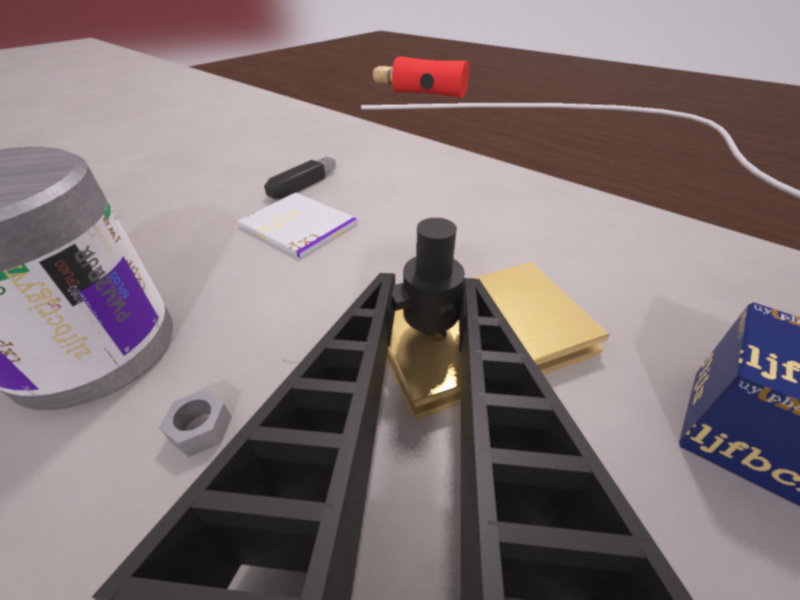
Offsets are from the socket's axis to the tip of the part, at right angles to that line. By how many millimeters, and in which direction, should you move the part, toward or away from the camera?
1.2 mm toward the camera

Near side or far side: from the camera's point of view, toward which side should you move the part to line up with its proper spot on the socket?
Near side

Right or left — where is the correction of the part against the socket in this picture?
Right

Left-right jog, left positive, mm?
-2.6 mm
